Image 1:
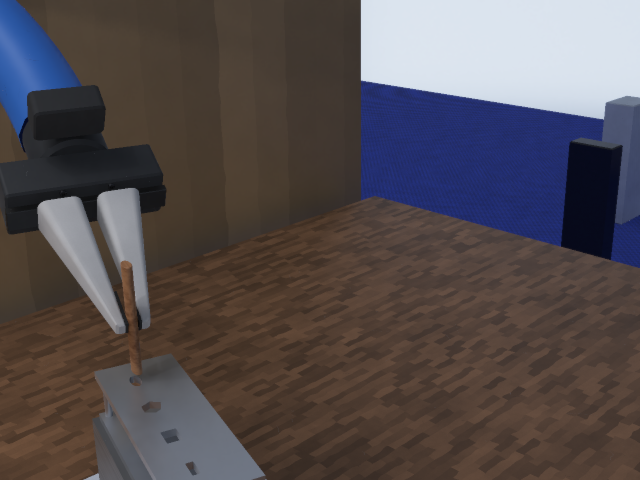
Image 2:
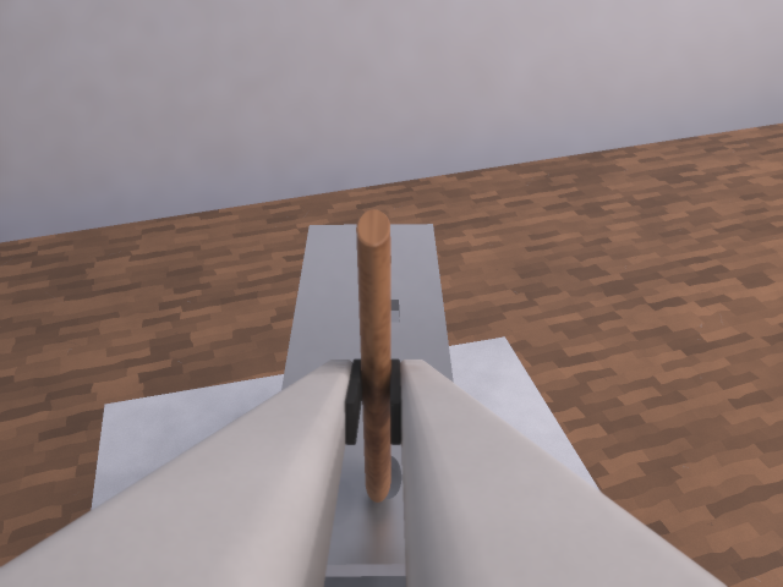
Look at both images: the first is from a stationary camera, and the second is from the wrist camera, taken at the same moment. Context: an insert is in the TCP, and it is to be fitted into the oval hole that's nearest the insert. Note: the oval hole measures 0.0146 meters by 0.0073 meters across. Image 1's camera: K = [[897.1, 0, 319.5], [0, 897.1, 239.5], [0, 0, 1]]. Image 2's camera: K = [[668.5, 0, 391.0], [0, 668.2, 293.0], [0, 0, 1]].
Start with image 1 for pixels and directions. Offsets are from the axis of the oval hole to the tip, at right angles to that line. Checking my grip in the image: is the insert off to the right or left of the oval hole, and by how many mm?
Right, 1.4 mm
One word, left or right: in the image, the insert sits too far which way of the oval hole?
right
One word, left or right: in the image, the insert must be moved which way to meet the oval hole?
left
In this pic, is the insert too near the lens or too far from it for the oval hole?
Too far
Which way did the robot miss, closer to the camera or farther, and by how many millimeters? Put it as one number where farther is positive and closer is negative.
+5.5 mm
